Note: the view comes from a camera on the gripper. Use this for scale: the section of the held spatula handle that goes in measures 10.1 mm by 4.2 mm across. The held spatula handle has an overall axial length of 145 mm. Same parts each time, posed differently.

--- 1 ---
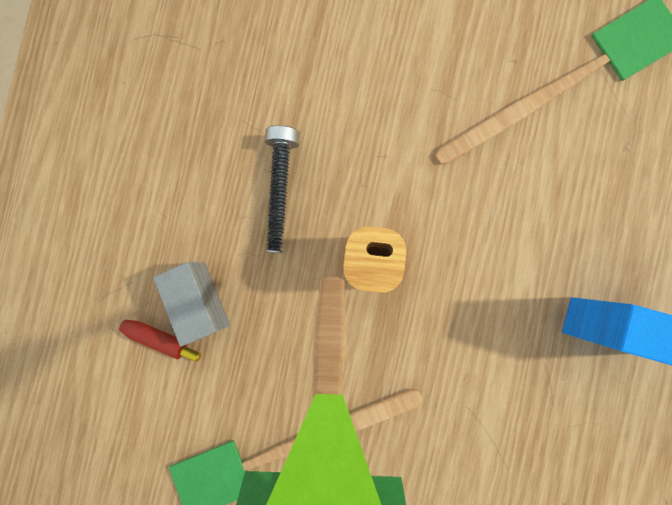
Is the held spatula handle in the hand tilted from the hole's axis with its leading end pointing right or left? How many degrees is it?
Left, 4°

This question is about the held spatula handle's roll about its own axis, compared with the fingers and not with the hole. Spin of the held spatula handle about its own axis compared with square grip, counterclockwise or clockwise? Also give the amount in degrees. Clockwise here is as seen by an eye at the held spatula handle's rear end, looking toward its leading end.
0°
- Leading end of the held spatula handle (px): [332, 279]

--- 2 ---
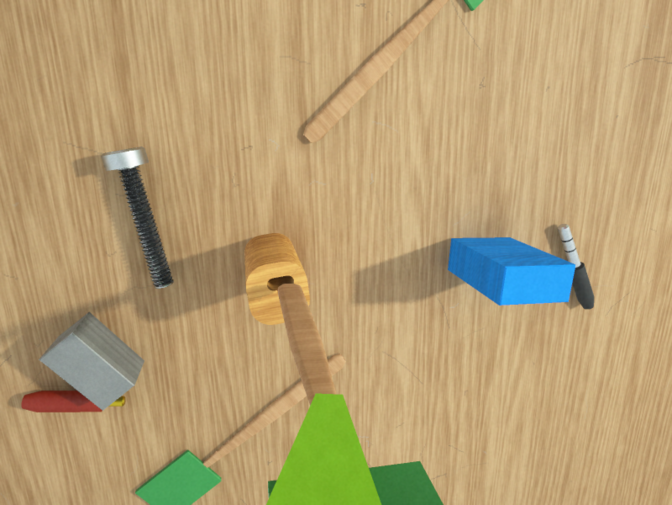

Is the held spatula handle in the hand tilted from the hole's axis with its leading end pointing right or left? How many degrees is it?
0°

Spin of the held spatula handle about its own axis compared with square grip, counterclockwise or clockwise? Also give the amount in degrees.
0°
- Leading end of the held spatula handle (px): [288, 286]

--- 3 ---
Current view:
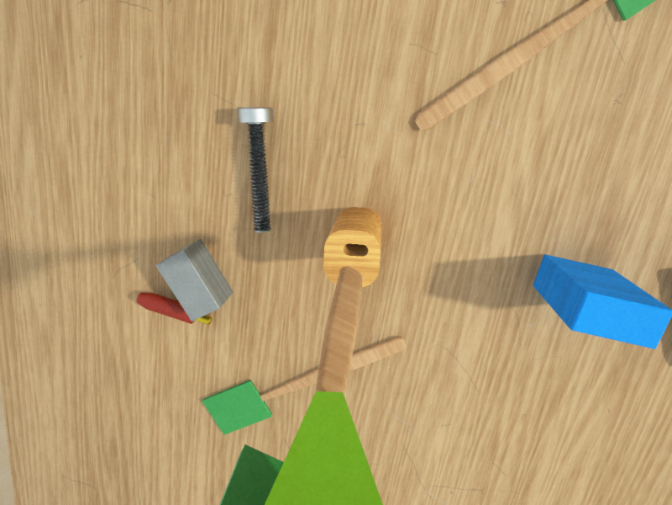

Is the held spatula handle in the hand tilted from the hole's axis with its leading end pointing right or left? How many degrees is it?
Left, 1°

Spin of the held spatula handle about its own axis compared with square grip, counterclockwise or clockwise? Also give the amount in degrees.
Clockwise, 24°
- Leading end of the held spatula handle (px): [352, 271]

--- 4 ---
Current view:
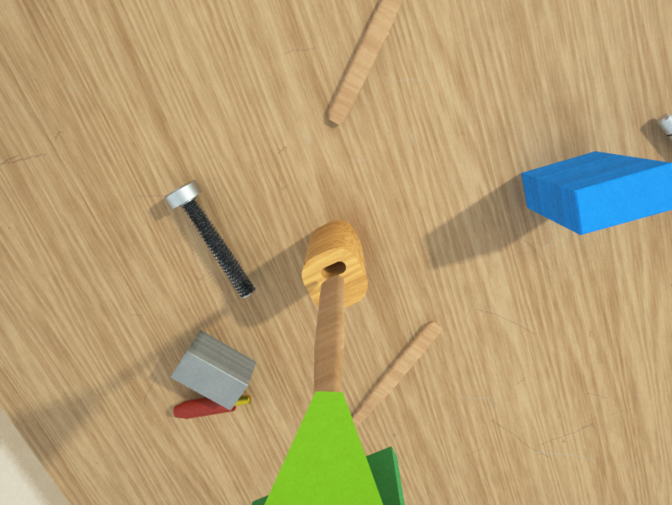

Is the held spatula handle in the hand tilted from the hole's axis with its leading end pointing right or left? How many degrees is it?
0°

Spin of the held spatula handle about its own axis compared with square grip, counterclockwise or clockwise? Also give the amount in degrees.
Counterclockwise, 29°
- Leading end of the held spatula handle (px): [332, 279]

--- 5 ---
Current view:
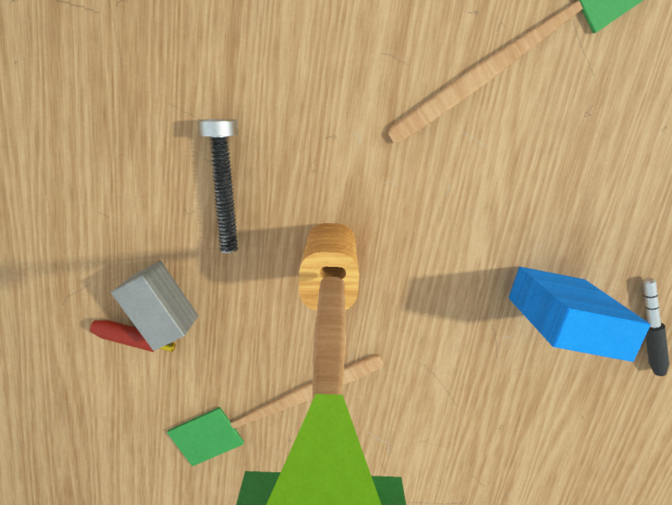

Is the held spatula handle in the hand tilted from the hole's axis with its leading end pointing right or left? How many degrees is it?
0°

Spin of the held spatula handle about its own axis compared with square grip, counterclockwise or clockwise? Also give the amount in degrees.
0°
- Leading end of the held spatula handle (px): [332, 279]

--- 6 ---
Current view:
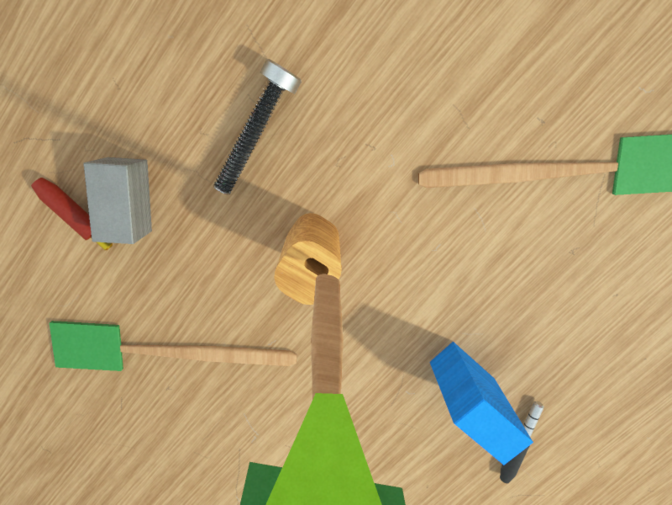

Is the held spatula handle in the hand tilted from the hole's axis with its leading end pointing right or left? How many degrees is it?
0°

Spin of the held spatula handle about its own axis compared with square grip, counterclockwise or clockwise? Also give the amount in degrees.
Clockwise, 11°
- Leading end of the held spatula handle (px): [327, 277]

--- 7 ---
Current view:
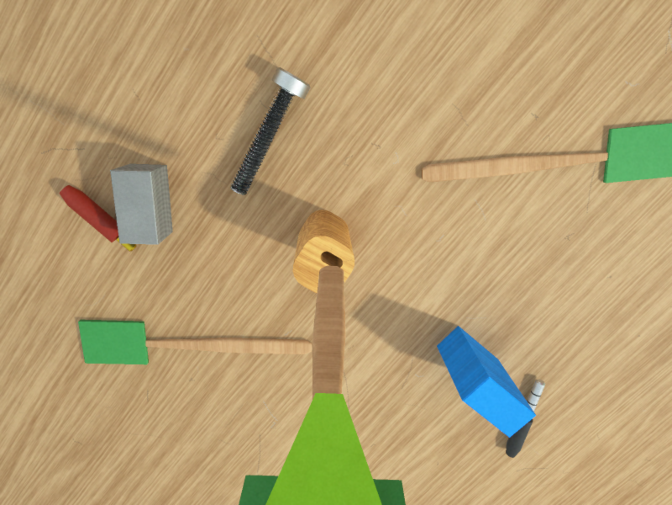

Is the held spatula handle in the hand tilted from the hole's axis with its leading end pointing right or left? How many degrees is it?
Right, 2°

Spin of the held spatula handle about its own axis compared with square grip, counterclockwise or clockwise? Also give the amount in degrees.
0°
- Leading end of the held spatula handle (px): [331, 268]

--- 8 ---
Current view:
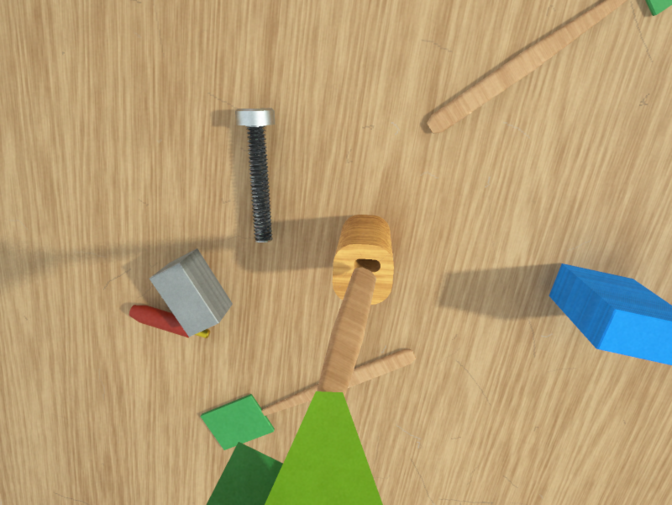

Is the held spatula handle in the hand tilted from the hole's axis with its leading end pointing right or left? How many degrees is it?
Right, 5°

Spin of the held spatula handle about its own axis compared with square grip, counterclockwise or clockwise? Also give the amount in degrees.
Clockwise, 22°
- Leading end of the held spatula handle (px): [365, 271]
